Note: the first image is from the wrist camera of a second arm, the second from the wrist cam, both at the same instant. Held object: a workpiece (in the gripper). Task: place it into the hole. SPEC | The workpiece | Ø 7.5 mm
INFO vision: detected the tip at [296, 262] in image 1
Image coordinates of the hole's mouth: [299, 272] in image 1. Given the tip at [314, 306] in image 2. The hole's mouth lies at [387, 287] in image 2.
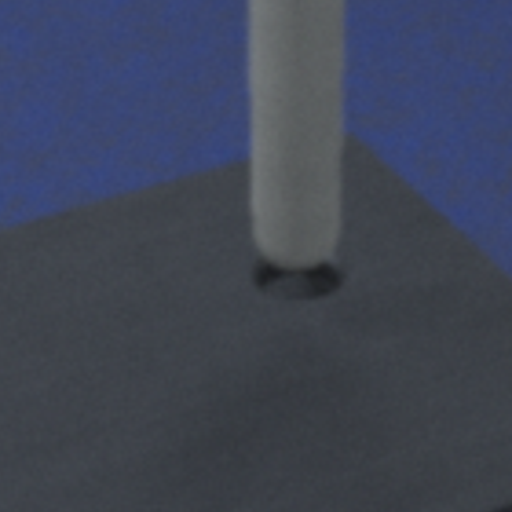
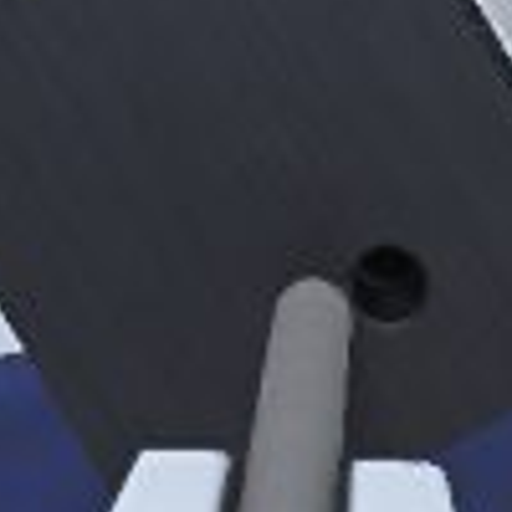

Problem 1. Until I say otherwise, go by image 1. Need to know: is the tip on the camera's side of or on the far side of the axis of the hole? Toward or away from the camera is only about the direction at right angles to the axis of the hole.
Camera's side
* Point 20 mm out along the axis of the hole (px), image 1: [299, 85]
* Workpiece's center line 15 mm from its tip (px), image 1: [296, 114]
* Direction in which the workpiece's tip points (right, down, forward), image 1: [-0.04, 0.70, 0.71]
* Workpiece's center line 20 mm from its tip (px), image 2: [305, 375]
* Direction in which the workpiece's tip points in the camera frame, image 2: [0.09, -0.08, 0.99]
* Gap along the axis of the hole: 6.2 mm
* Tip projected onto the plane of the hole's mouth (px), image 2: [316, 287]
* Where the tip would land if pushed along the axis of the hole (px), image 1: [296, 317]
